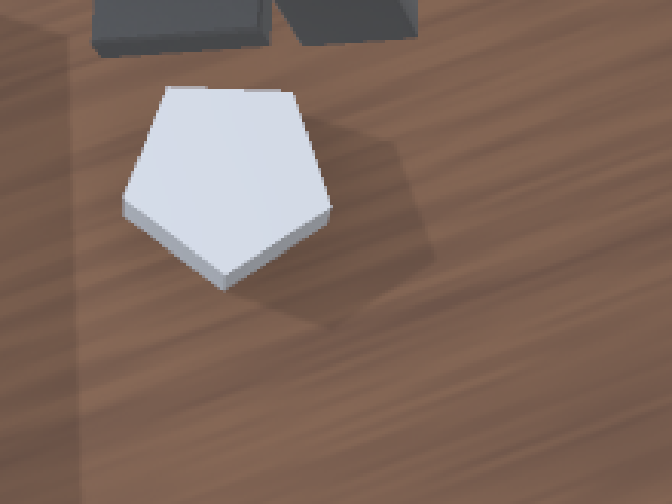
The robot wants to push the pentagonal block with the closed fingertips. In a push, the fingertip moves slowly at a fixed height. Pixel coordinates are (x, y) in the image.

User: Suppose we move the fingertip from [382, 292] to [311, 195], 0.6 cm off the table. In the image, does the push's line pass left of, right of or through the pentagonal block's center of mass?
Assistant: Right of it

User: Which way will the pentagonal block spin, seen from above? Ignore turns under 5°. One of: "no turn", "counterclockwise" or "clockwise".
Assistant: counterclockwise
